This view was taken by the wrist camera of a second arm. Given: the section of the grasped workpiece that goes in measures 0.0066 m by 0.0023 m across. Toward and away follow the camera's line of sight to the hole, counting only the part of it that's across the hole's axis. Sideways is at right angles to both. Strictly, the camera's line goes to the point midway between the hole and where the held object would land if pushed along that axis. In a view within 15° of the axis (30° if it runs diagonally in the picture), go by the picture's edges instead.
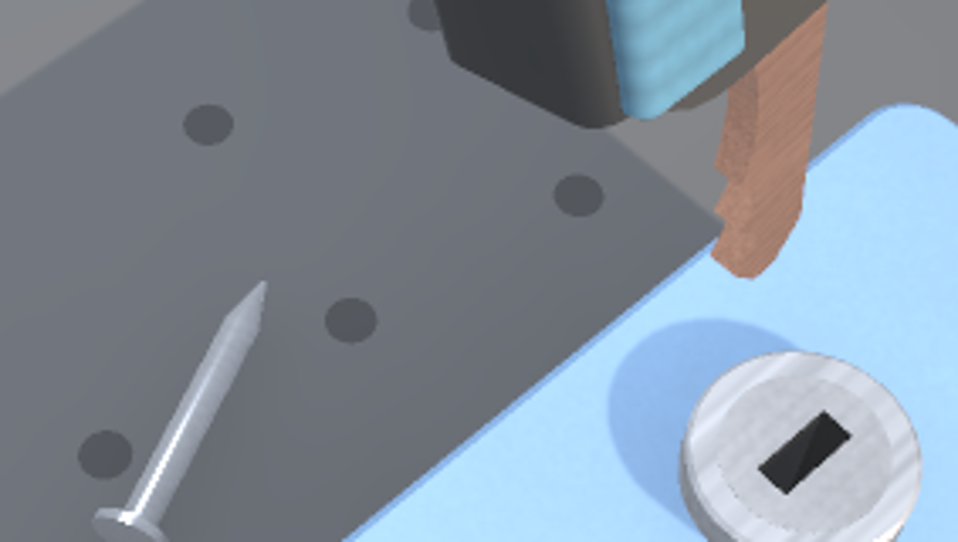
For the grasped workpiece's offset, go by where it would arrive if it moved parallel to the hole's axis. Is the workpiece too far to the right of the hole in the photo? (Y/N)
N

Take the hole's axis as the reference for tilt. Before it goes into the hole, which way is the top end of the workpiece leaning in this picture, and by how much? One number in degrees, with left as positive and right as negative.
6°

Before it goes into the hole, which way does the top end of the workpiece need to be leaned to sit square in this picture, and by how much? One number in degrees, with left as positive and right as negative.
-6°

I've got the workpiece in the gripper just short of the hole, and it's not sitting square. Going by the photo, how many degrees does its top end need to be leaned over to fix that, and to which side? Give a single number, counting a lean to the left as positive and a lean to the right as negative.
-6°

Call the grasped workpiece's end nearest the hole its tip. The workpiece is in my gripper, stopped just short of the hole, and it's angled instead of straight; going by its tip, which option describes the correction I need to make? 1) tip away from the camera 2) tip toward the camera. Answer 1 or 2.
2

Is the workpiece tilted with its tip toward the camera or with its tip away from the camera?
It's tilted 4° with its tip away from the camera.

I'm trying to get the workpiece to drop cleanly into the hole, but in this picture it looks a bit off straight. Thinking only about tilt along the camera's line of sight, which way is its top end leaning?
Toward the camera

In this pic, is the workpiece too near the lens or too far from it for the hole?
Too far

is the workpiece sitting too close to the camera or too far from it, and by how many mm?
too far from the camera, 4.1 mm
